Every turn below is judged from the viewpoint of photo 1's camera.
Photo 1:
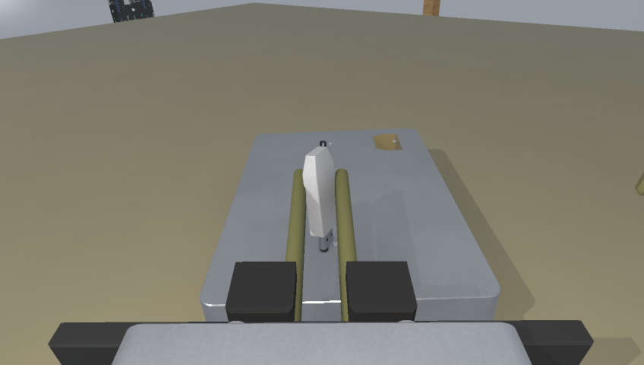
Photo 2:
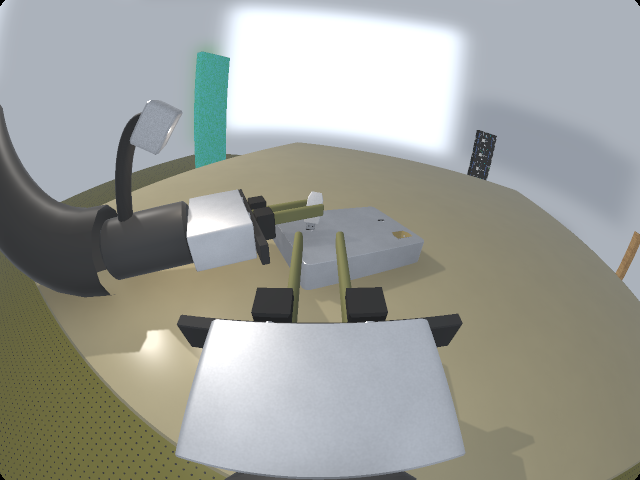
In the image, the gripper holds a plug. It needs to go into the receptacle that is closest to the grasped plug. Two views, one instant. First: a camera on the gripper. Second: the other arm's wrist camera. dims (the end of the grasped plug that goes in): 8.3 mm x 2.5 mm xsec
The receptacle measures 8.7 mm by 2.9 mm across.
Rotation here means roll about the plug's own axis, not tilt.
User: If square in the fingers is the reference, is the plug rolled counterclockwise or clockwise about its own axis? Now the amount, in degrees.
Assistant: clockwise, 26°
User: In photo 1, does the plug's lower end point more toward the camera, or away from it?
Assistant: away
